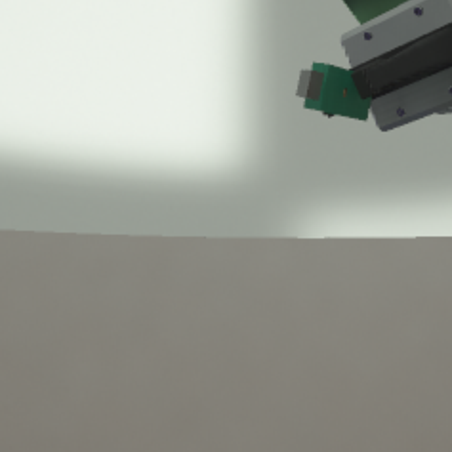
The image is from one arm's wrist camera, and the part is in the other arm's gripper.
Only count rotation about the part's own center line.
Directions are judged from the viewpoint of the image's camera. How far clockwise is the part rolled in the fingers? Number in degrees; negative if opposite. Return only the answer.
+26
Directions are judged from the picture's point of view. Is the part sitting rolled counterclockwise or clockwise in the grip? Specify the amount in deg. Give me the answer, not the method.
Clockwise, 26°
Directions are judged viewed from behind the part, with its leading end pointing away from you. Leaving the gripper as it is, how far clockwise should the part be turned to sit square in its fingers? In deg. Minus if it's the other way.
+26
